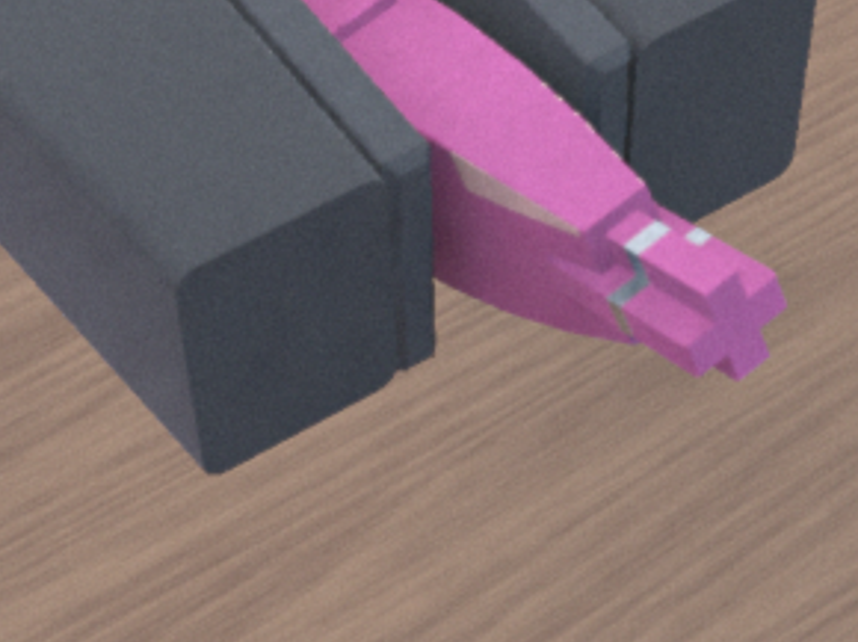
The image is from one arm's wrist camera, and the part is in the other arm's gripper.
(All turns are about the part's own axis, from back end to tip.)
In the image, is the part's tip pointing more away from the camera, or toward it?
Toward

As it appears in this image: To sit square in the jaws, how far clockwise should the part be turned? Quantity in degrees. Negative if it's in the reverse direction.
10
